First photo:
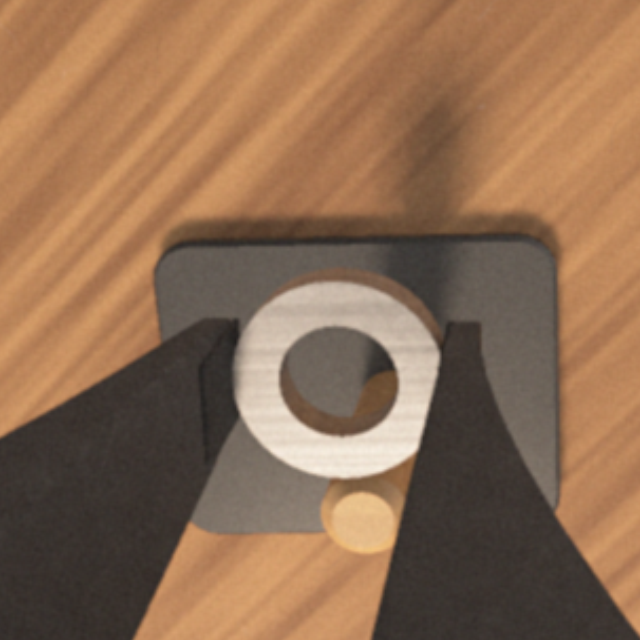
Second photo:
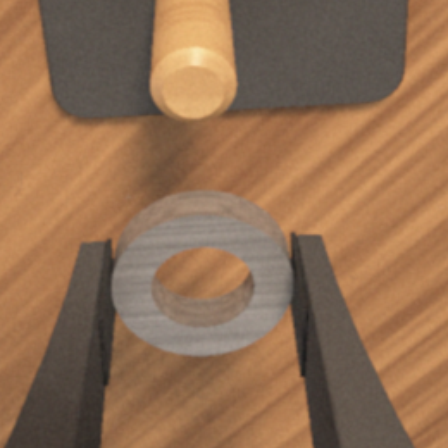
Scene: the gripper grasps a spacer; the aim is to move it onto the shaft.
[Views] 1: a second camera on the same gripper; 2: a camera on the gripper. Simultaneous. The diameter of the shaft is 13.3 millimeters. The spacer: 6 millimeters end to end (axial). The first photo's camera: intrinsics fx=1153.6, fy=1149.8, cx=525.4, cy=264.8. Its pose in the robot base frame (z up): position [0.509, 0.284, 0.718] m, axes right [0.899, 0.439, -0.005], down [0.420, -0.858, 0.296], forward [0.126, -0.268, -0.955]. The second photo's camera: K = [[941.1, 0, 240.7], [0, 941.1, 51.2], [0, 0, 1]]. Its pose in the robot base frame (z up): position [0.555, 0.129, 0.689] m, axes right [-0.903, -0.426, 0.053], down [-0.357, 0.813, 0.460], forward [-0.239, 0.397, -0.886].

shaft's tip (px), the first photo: [363, 520]
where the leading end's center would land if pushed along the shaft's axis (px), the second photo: [201, 237]

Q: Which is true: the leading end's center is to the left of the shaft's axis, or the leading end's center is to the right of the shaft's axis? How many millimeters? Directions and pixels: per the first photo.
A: left, 9.3 mm

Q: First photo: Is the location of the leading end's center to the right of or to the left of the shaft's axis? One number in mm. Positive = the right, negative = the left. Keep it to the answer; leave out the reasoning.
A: -9.3
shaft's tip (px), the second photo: [193, 92]

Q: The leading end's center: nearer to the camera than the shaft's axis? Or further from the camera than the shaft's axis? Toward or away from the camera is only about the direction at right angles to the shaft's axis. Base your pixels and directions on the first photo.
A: nearer

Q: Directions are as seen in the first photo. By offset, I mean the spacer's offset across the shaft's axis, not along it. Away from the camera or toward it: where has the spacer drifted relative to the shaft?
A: Toward it
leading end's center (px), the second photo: [202, 260]
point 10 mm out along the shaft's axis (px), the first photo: [353, 556]
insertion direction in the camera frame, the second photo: [-0.05, -0.46, 0.89]
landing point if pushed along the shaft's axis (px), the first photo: [352, 348]
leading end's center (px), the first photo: [346, 363]
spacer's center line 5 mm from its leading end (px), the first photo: [340, 378]
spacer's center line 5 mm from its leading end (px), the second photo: [202, 282]

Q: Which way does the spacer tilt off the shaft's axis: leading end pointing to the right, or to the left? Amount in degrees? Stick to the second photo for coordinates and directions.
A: 0°

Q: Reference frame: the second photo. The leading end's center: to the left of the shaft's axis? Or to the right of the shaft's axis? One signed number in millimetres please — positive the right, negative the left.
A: 0.8
